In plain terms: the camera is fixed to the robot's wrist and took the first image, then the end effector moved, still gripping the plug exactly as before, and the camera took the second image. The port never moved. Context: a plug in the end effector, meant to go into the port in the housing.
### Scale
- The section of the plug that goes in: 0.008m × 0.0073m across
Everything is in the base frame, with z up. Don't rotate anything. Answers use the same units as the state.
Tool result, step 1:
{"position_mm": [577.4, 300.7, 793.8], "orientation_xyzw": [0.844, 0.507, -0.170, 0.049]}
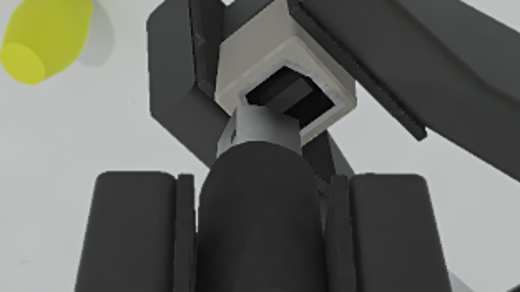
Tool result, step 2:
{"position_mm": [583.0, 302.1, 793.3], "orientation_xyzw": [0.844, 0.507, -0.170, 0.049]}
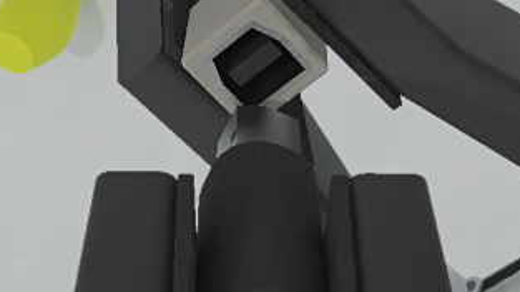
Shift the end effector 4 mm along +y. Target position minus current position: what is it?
[0.0, 4.0, 0.0]
